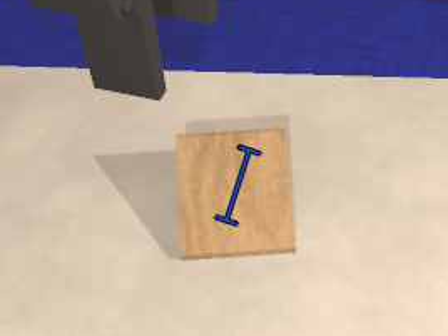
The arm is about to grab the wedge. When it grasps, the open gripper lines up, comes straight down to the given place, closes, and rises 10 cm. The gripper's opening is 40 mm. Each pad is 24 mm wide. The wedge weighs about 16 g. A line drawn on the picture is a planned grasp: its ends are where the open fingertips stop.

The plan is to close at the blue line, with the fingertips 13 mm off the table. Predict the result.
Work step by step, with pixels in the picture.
Open fingertips: (226, 220) and (249, 150)
Way in: a finger hits the wedge at (251, 133).
Answer: A finger hits the wedge on the way in.
